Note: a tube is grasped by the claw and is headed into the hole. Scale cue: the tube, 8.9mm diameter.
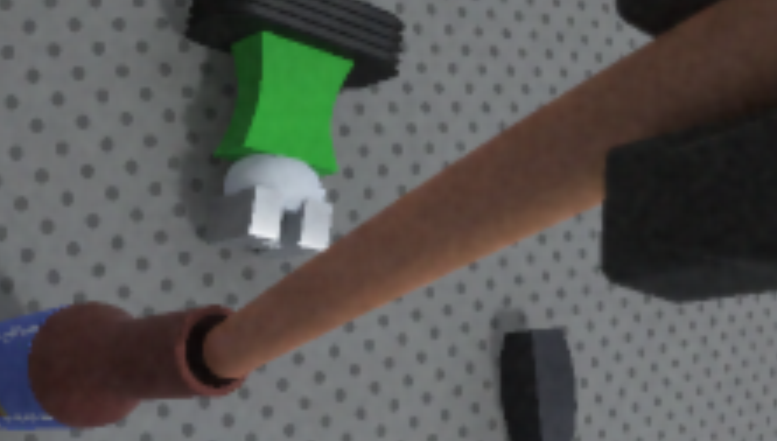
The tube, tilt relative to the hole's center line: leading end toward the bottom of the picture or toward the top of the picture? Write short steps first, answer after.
Leading end at (230, 350)
50 mm back along its center line: (327, 291)
If it were straight, that would be at (431, 332)
The difference has a component of 48.3 px toward the top of the picture
At about 8.14 px/mm, that's 48.3 / 8.14 = 5.9 mm
Its rear end leans asin(5.9 / 50) = 7° that way, so its leading end points toward the bottom of the picture
Answer: Down

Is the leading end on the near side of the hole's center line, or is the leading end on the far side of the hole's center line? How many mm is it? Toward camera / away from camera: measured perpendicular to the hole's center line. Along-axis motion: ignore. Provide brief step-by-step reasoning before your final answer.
Leading end at (230, 350), hole at (217, 350)
Gap along the axis ≈ 1.5 mm
Pushed straight in, it lands at (225, 351)
Its miss has a component of 8.3 px to the far side
Scale that way ≈ 5.41 px/mm
Offset = 8.3 / 5.41 = 1.5 mm
Answer: 1.5 mm to the far side

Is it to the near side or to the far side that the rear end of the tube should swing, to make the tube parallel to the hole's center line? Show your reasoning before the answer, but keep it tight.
Leading end at (230, 350)
50 mm back along its center line: (327, 291)
If it were straight, that would be at (431, 332)
The difference has a component of 89.1 px to the near side
At about 6.45 px/mm, that's 89.1 / 6.45 = 13.8 mm
Its rear end leans asin(13.8 / 50) = 16° that way, so its leading end points to the far side
Answer: Far side

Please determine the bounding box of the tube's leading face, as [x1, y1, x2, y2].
[202, 322, 256, 378]

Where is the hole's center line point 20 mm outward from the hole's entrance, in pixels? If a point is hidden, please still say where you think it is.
(284, 343)
